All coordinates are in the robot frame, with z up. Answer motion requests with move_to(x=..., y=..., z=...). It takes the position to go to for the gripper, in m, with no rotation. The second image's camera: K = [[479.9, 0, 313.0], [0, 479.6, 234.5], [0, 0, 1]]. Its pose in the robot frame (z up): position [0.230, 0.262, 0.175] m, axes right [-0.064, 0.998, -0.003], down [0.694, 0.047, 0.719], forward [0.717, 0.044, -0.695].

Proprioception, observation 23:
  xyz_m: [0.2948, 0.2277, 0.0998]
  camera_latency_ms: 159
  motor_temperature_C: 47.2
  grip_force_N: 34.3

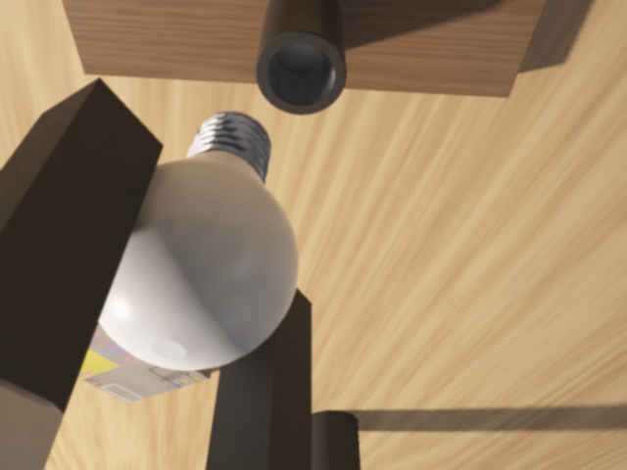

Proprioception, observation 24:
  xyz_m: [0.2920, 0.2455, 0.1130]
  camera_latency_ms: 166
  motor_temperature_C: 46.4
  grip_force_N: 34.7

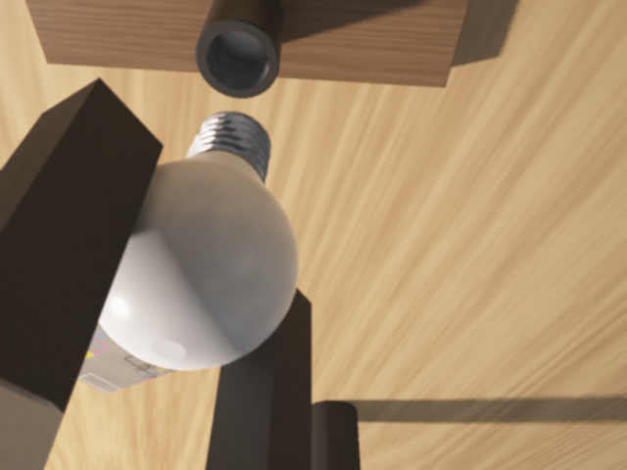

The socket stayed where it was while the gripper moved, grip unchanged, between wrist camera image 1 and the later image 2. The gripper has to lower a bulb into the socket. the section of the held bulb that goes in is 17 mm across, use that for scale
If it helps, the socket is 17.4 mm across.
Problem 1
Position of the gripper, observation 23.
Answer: [0.2948, 0.2277, 0.0998]

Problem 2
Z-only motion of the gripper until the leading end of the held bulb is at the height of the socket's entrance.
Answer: move_to(x=0.2920, y=0.2455, z=0.0739)

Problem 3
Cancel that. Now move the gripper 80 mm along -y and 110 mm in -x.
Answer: move_to(x=0.1820, y=0.1655, z=0.1130)
